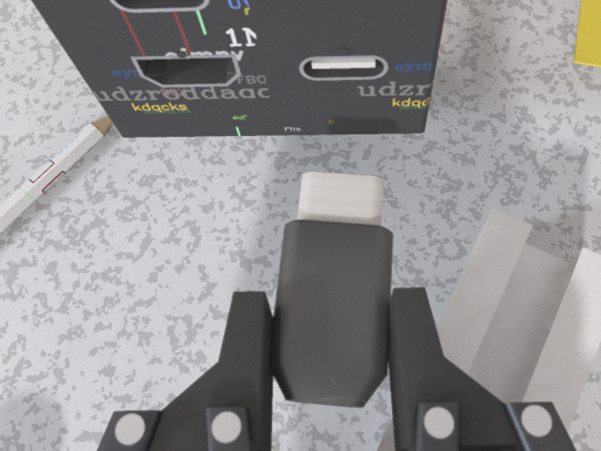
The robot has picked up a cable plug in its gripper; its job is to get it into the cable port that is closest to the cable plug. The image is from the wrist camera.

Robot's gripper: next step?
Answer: Tilt the cable plug's back end 4° right and 3° toward the camera, pivoting on its leading end. Twist it 2° counterclockwise, as seen from its back end. Shift the cable plug 6.5 mm toward the camera. Then guide it straight in.
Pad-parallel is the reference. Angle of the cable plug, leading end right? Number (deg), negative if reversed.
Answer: 6
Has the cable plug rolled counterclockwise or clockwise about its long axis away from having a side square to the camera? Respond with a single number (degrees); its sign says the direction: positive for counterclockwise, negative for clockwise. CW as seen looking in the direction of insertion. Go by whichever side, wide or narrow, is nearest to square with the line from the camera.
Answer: 1
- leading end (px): [342, 178]
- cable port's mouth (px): [343, 68]
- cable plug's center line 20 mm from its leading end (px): [335, 269]
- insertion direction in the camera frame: [0.02, -0.90, 0.44]
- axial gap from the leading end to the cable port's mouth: 24.2 mm
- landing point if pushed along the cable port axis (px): [343, 86]
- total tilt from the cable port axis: 5°
